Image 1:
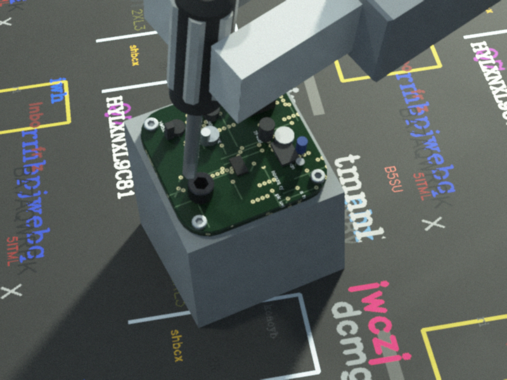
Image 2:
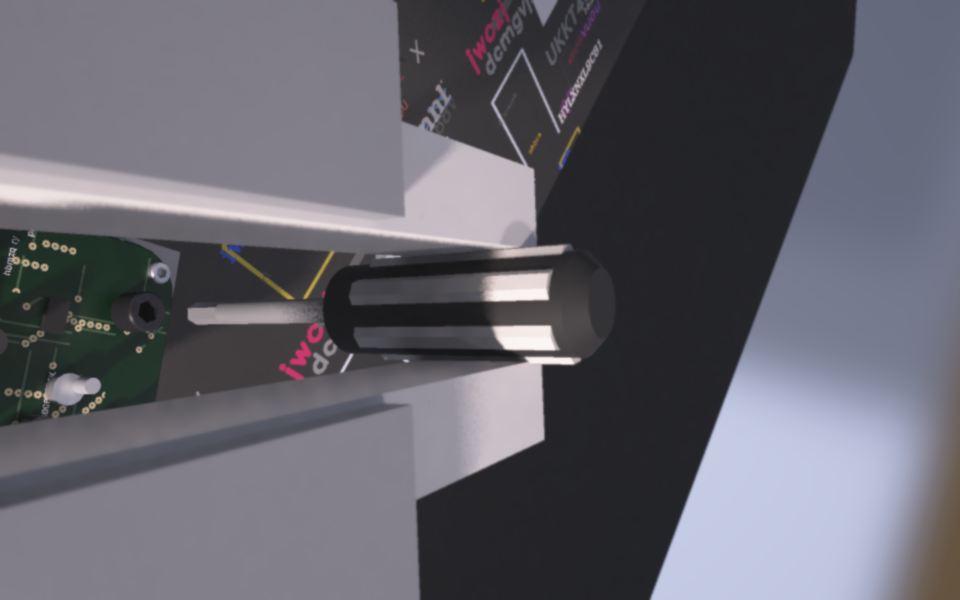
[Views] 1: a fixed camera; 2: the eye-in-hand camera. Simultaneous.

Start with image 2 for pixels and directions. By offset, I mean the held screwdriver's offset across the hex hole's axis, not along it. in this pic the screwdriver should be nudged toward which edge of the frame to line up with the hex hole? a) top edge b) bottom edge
a
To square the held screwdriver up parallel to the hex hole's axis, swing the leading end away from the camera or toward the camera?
toward
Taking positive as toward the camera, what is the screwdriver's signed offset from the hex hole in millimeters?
-5 mm
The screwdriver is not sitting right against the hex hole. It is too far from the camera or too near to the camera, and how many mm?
Too far from the camera, by 5 mm.
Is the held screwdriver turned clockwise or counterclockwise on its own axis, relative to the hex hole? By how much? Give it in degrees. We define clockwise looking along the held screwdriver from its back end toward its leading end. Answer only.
counterclockwise, 13°
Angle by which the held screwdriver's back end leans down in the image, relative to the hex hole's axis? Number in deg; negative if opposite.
1
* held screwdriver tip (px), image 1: [189, 173]
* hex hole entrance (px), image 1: [201, 183]
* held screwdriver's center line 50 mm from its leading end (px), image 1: [197, 88]
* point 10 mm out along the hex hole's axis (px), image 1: [201, 169]
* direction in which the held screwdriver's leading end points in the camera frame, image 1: [-0.09, 0.50, 0.86]
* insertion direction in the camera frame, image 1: [-0.07, 0.47, 0.88]
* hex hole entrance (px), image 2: [148, 311]
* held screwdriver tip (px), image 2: [195, 313]
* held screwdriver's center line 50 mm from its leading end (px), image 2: [363, 309]
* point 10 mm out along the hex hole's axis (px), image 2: [177, 310]
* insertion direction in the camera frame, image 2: [-0.87, 0.04, 0.49]
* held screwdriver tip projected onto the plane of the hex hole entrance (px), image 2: [166, 314]
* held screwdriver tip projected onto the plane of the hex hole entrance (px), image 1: [188, 188]
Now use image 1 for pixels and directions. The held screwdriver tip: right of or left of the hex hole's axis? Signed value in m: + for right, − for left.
-0.004
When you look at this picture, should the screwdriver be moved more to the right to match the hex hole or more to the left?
right
